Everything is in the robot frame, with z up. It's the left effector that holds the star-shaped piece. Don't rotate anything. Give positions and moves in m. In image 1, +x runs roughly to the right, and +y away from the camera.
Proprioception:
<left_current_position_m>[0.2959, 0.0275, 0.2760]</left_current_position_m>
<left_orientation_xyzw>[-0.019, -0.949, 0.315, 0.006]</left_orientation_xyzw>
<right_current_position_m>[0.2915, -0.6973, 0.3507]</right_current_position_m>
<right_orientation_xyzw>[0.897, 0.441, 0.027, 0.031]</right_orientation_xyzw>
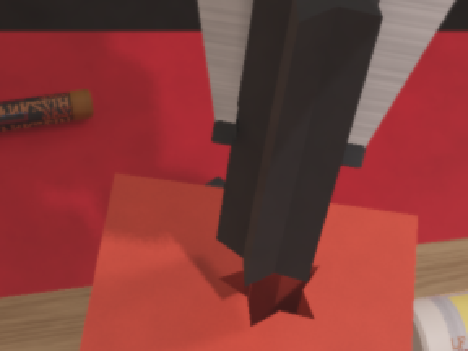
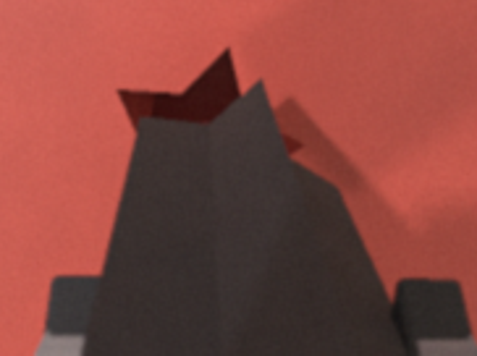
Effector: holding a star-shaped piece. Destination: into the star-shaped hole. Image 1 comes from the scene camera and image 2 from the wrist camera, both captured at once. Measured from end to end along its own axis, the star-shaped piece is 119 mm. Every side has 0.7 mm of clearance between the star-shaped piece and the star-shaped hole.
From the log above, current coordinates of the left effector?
[0.2959, 0.0275, 0.2760]

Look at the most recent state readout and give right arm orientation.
[0.897, 0.441, 0.027, 0.031]

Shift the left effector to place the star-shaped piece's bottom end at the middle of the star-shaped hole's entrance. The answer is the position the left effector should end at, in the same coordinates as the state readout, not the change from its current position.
[0.3003, 0.0268, 0.2553]
